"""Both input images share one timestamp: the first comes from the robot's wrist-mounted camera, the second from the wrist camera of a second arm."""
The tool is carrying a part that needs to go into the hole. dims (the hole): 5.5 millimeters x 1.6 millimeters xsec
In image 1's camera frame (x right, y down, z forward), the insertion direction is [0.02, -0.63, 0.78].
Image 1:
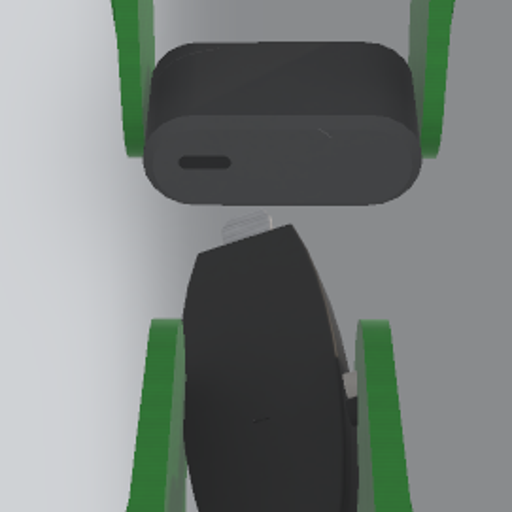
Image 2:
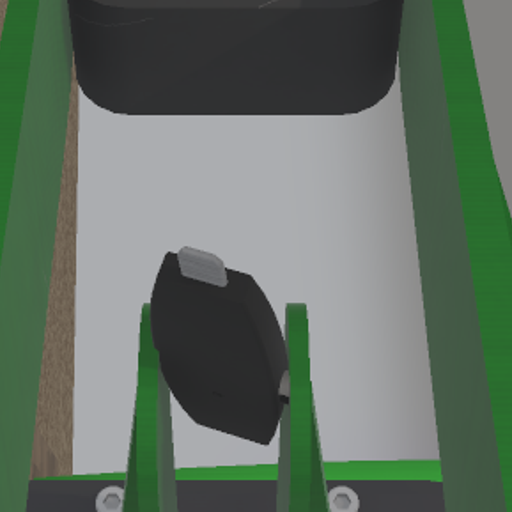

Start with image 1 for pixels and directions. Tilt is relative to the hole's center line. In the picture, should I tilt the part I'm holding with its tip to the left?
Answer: No
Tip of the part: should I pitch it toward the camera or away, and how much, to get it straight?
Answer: Away, 3°
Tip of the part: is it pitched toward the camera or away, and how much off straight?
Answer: Toward, 3°
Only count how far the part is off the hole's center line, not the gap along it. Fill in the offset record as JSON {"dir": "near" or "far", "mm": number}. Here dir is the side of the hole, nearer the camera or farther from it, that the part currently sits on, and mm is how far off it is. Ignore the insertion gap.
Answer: {"dir": "near", "mm": 7.0}
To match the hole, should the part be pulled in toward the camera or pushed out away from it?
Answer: Pushed out
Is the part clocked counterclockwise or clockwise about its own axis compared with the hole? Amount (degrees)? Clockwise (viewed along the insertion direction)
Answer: Counterclockwise, 19°
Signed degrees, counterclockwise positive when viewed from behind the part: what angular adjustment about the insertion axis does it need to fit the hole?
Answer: -19
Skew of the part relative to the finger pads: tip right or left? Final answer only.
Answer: Left
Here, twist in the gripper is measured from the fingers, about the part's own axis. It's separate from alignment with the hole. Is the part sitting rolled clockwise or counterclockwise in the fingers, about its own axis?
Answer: Counterclockwise
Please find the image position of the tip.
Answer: (245, 216)
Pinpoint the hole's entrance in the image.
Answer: (204, 162)
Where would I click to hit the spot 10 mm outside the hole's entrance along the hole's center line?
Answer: (201, 218)
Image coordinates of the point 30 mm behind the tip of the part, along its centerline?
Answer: (272, 453)
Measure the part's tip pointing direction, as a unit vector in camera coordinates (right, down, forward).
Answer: [-0.07, -0.68, 0.73]
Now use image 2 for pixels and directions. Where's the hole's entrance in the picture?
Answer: (147, 76)
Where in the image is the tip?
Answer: (199, 253)
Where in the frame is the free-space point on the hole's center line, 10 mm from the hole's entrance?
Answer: (151, 140)
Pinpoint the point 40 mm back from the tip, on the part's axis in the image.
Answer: (234, 416)
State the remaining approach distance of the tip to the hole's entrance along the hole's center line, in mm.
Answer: 19.1 mm
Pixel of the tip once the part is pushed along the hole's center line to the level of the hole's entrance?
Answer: (195, 138)
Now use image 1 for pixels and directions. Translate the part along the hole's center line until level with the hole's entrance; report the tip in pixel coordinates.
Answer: (248, 106)
